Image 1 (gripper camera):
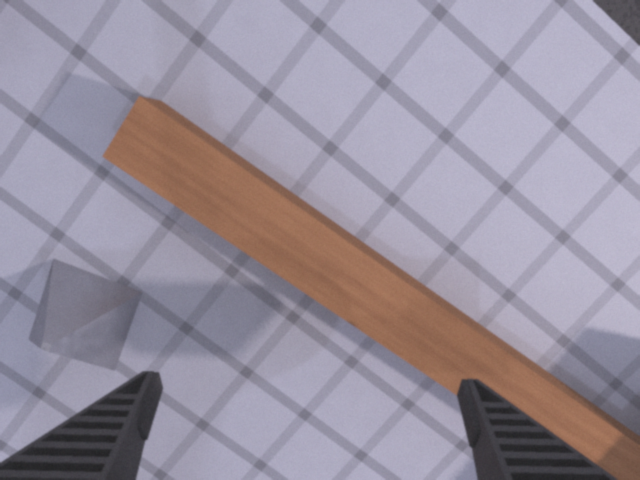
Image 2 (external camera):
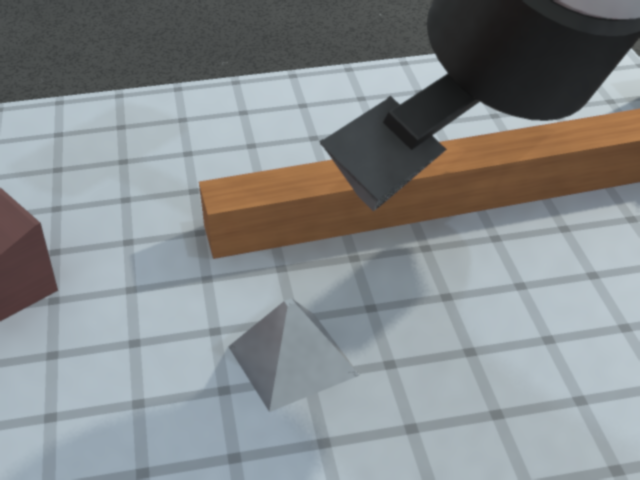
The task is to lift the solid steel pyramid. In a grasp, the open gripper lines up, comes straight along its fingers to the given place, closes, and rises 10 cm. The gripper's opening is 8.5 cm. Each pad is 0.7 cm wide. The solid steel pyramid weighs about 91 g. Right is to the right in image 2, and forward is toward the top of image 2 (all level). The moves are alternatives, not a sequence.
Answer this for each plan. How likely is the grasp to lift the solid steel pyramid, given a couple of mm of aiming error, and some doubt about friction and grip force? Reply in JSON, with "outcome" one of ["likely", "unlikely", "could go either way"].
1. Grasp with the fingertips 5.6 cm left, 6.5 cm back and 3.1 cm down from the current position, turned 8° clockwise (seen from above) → {"outcome": "could go either way"}
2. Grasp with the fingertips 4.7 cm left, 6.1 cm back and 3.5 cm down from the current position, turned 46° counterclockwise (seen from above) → {"outcome": "unlikely"}
